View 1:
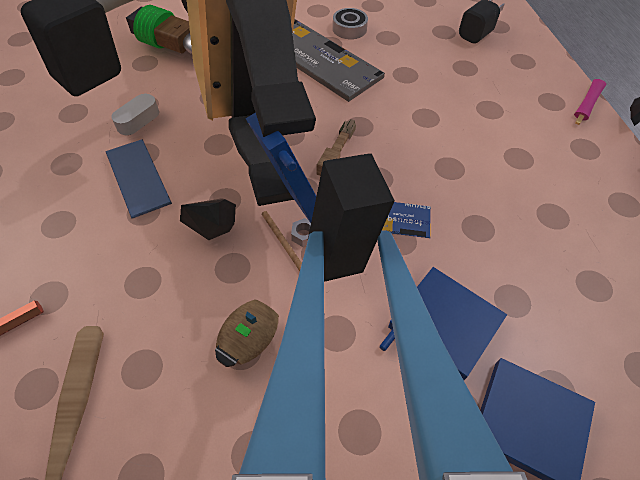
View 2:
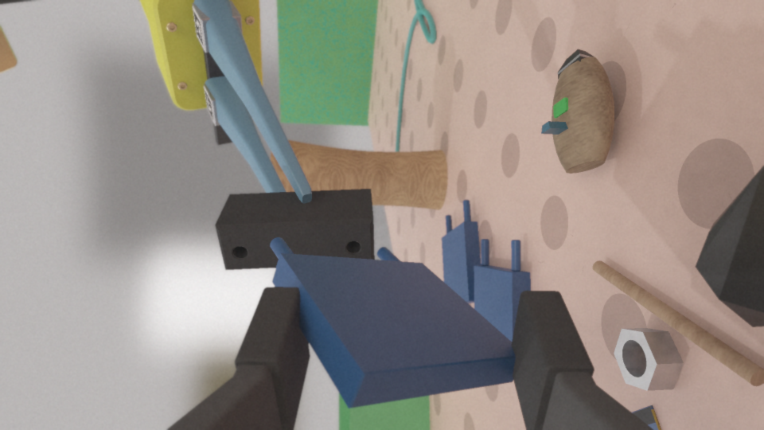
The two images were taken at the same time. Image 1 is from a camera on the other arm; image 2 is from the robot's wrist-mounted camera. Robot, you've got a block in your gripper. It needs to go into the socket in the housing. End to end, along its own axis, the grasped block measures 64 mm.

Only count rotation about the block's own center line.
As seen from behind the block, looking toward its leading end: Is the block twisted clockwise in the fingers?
Yes

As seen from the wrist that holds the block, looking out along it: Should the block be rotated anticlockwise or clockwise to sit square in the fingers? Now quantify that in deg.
Anticlockwise, 24°

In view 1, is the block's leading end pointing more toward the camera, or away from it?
Toward
